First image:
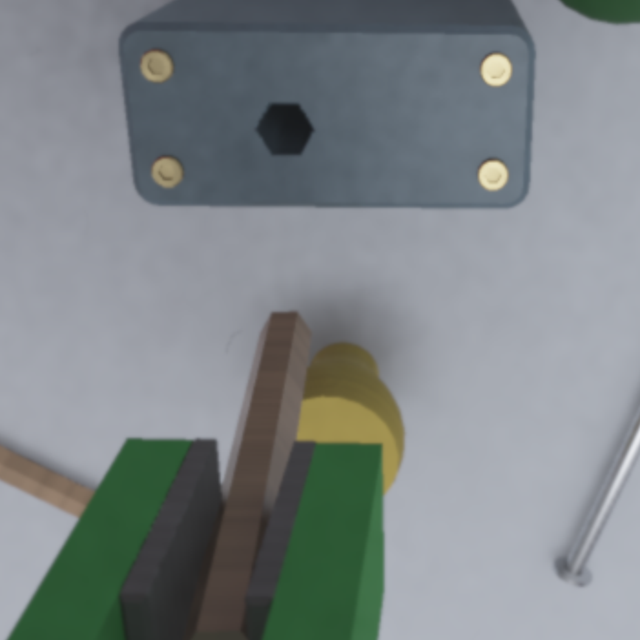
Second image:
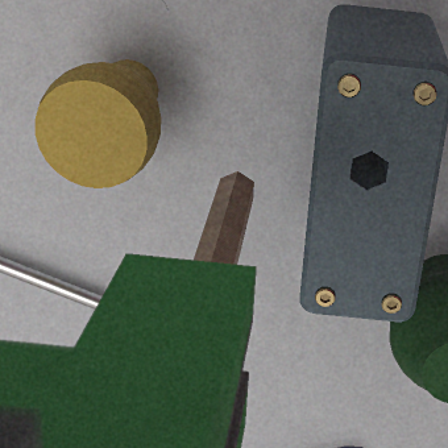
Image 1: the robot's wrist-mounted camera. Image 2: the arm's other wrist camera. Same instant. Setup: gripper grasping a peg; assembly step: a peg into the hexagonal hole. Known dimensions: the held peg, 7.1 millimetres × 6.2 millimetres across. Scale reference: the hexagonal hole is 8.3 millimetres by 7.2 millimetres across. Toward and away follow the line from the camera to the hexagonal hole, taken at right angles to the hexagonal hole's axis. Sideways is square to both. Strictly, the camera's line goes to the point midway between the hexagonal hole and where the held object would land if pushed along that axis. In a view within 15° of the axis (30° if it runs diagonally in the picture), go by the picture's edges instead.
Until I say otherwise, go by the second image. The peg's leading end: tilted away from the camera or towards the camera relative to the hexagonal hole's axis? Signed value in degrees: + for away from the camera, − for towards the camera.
-2

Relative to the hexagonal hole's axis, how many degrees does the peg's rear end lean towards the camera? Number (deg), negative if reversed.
-2

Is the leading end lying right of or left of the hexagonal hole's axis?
Left

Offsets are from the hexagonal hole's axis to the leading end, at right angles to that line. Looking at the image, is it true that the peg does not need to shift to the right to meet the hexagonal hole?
No
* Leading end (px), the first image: (286, 332)
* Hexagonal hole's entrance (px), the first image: (284, 129)
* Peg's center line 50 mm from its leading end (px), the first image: (249, 517)
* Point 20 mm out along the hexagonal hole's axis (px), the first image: (266, 163)
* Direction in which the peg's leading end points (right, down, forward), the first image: [-0.05, -0.46, 0.89]
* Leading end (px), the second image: (236, 188)
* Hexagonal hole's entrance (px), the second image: (369, 170)
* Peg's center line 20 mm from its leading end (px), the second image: (222, 240)
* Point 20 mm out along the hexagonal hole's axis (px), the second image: (371, 211)
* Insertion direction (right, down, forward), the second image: [0.03, -0.49, 0.87]
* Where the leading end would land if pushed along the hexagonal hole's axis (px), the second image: (245, 160)
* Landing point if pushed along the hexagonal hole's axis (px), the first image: (297, 296)

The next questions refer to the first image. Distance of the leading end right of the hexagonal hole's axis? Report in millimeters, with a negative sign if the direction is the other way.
10.3
